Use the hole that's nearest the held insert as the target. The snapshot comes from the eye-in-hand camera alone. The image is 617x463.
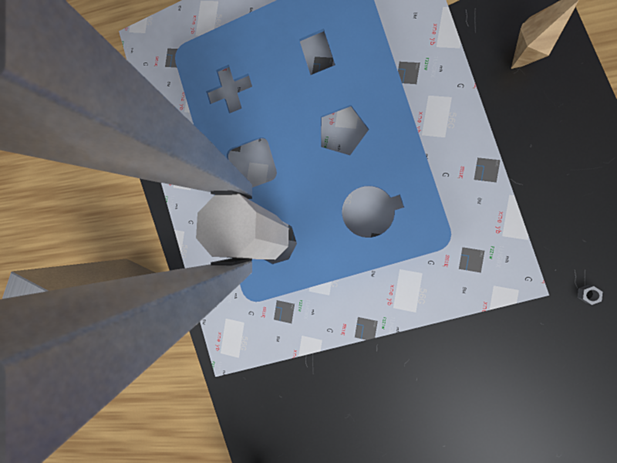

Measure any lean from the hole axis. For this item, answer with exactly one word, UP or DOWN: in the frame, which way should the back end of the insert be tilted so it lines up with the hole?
DOWN
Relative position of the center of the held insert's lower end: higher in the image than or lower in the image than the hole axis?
Higher
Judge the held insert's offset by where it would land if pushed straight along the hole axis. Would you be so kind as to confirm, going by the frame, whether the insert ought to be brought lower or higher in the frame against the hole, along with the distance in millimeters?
Lower, 3 mm
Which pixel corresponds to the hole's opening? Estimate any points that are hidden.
[274, 241]
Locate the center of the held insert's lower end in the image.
[267, 237]
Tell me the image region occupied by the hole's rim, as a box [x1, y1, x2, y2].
[253, 219, 296, 263]
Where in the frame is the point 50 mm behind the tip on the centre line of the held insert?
[230, 226]
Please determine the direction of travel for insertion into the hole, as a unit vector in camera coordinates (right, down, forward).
[0.17, 0.00, 0.98]
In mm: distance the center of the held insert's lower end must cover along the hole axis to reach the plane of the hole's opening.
15 mm
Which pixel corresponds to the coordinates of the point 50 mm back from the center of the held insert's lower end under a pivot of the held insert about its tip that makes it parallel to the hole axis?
[230, 239]
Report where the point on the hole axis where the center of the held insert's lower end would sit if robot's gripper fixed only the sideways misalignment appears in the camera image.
[266, 242]
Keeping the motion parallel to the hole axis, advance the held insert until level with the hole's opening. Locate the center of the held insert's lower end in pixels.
[274, 236]
